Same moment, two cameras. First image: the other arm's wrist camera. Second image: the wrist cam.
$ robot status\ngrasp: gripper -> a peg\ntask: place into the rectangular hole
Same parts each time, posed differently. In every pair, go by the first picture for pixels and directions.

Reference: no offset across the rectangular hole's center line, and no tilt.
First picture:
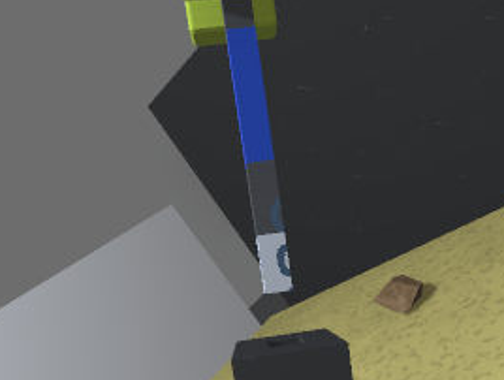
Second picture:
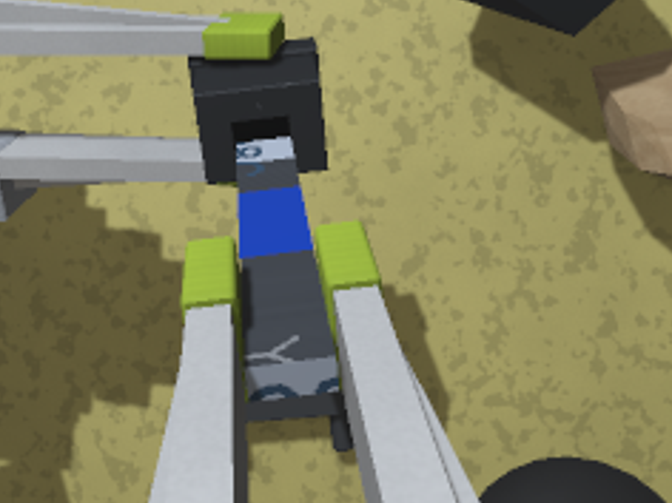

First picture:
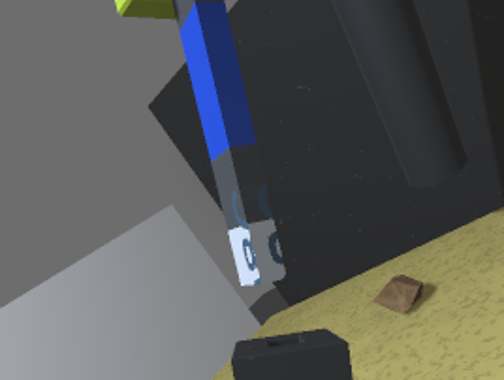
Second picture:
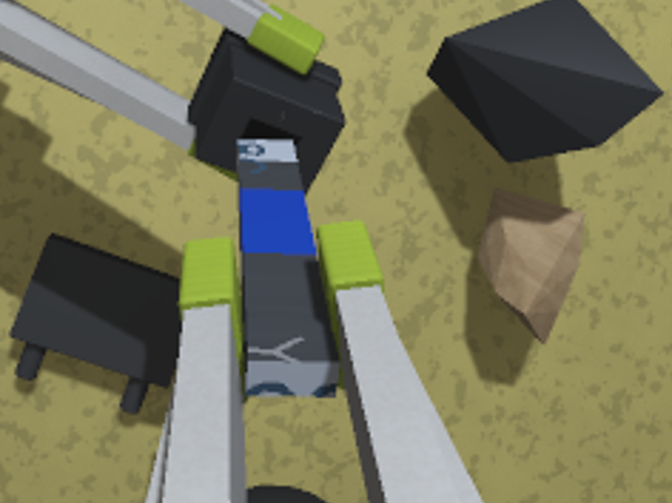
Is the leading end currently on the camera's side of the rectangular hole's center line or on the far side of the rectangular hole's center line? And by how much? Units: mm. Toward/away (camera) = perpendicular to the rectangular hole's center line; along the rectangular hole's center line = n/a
3.4 mm to the camera's side
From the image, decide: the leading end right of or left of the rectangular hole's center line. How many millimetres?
2.4 mm left
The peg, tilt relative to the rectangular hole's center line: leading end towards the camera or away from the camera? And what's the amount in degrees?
3° away
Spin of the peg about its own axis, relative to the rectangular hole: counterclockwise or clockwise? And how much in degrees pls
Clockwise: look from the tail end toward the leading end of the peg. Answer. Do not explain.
20° counterclockwise
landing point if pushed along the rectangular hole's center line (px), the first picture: [272, 345]
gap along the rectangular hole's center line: 11.3 mm

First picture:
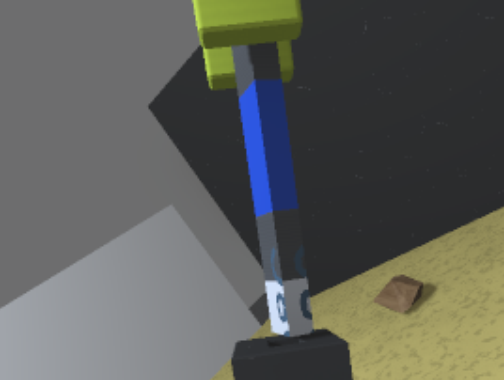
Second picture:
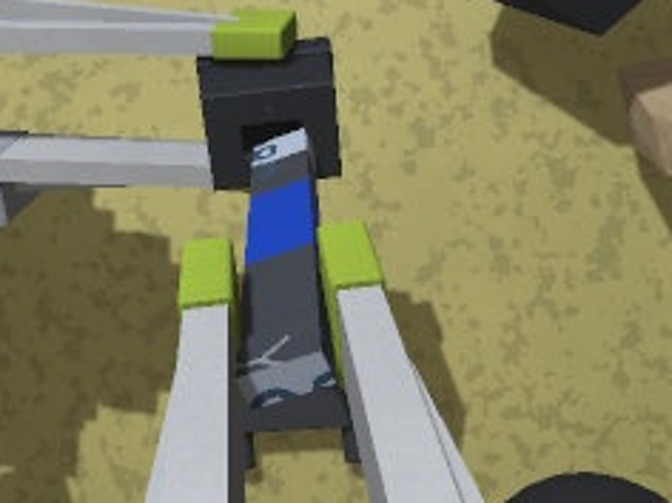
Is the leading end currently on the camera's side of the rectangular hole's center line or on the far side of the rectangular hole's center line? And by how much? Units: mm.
1.9 mm to the far side
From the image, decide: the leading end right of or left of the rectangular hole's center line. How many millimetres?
1.6 mm right
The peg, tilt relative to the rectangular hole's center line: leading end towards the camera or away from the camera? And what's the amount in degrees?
3° away
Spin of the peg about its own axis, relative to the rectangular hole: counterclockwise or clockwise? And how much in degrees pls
16° counterclockwise
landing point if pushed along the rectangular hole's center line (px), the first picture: [293, 338]
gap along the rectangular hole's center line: 1.2 mm

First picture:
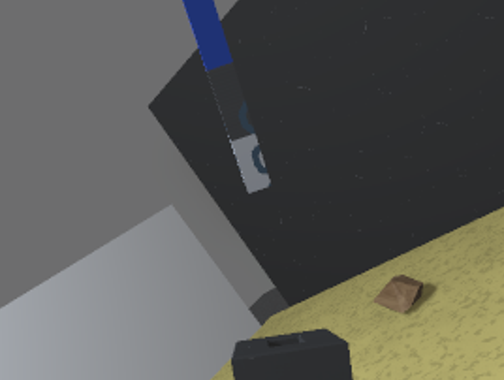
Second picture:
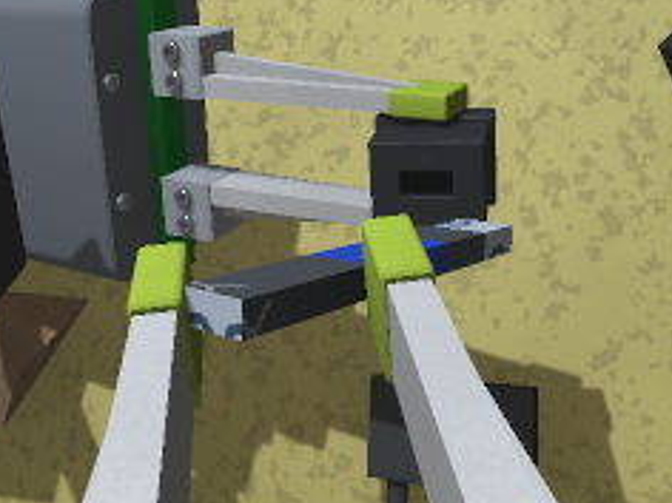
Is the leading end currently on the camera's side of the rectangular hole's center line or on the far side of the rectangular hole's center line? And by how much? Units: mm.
13.6 mm to the far side
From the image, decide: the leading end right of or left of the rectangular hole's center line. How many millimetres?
0.9 mm left
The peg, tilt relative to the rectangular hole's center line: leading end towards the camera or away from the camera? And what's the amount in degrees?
26° away
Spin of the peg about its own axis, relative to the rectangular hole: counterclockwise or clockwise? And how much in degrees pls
0°
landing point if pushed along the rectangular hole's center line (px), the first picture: [279, 334]
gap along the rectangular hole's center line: 31.1 mm

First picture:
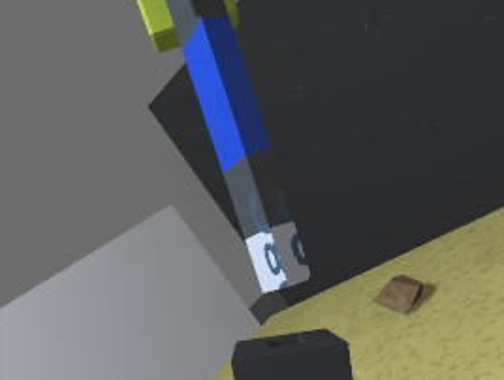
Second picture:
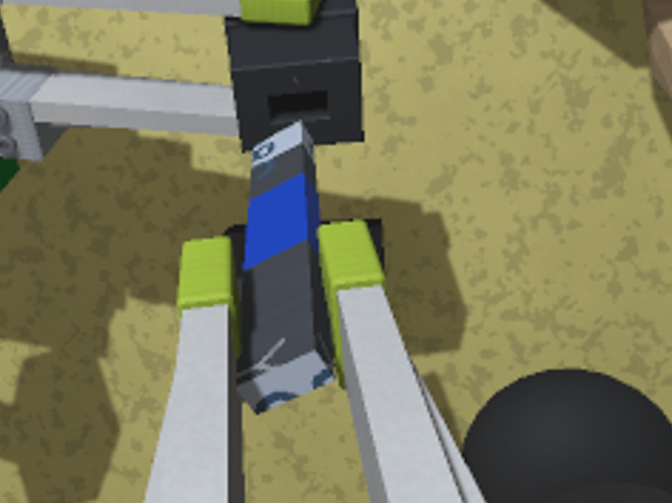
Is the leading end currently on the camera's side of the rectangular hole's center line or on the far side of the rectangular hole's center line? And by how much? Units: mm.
3.5 mm to the camera's side
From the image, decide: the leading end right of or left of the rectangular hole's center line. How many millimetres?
1.7 mm right
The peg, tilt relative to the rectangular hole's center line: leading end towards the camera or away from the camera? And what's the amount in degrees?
1° away
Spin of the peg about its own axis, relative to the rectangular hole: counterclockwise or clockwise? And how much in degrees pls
25° counterclockwise
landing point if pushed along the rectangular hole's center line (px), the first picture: [294, 341]
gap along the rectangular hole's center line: 10.0 mm

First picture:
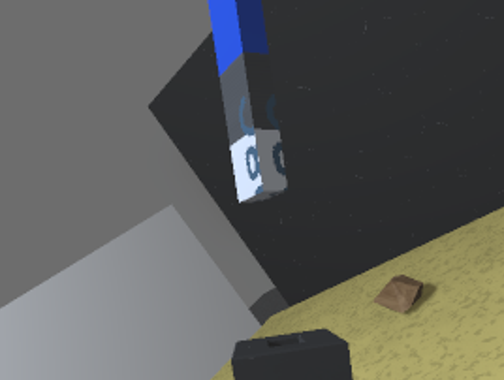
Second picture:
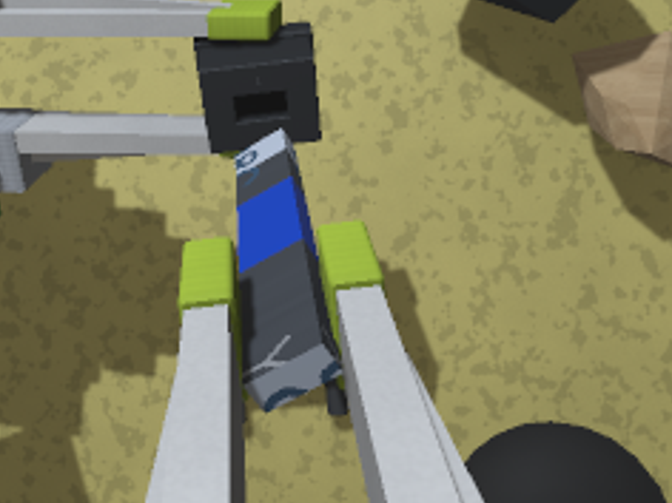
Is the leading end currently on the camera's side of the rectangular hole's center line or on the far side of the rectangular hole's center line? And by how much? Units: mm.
0.4 mm to the camera's side
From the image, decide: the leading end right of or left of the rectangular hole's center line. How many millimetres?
0.3 mm left
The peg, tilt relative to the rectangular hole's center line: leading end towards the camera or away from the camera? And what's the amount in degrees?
0°
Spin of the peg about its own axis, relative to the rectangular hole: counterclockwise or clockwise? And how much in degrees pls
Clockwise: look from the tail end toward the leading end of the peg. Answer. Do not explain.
25° counterclockwise
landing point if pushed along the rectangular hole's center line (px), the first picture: [283, 341]
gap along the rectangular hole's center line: 26.2 mm
